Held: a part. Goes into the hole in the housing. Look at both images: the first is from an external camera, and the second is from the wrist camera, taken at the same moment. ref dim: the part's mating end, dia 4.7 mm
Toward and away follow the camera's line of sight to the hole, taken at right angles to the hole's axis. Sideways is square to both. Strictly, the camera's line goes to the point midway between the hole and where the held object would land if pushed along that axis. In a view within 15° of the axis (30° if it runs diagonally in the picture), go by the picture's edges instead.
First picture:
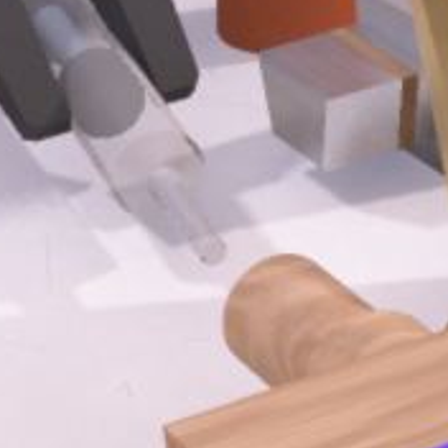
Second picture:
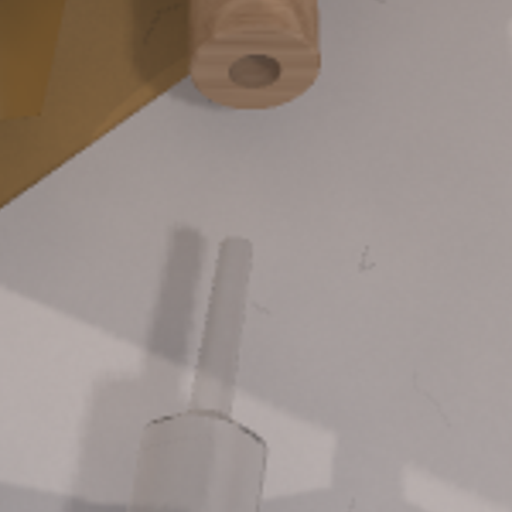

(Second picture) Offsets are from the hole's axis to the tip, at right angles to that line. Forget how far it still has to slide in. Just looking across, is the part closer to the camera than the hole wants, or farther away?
farther away

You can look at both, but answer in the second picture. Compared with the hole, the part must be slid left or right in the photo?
Right

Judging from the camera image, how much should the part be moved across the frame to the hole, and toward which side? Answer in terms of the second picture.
2.4 mm toward the right

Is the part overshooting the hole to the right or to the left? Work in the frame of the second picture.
left

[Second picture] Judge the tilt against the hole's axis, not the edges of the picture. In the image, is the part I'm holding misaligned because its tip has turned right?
Yes

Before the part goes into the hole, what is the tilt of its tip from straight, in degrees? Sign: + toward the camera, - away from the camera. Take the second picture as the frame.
-2°

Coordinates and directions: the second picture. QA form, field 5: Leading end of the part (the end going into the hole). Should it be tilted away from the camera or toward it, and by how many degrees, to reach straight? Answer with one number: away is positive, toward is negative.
-2°

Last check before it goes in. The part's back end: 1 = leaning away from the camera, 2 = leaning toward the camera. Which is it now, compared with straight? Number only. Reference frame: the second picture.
2
